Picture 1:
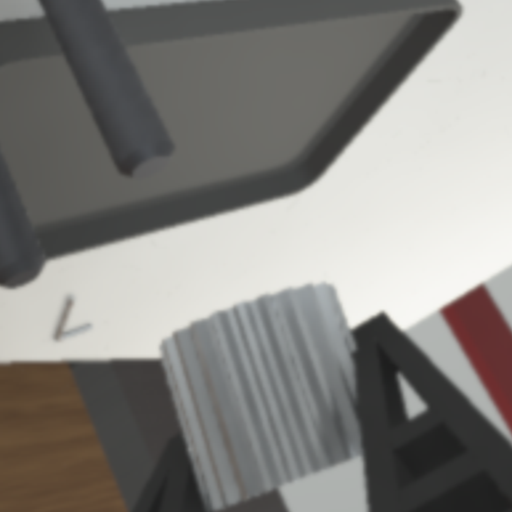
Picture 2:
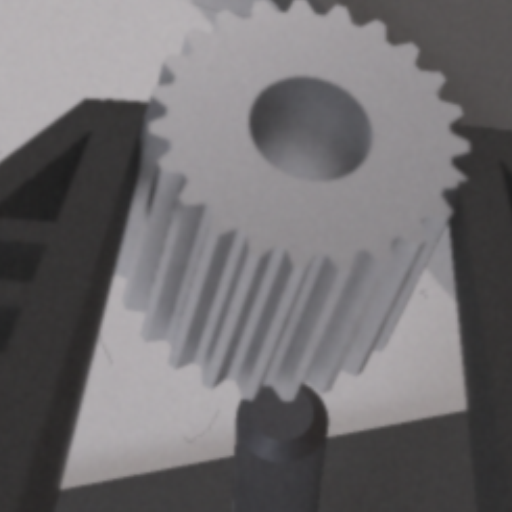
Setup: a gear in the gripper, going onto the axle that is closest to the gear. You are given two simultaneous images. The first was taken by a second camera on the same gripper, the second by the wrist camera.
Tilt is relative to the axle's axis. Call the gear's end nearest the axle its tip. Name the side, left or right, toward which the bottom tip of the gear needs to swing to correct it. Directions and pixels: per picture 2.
right
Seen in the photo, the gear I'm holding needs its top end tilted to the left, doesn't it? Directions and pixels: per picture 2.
Yes
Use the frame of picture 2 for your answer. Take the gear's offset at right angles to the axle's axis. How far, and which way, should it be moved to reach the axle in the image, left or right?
3 mm right
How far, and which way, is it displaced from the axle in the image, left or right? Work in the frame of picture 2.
3 mm left
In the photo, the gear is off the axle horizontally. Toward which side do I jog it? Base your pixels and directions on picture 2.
The right side
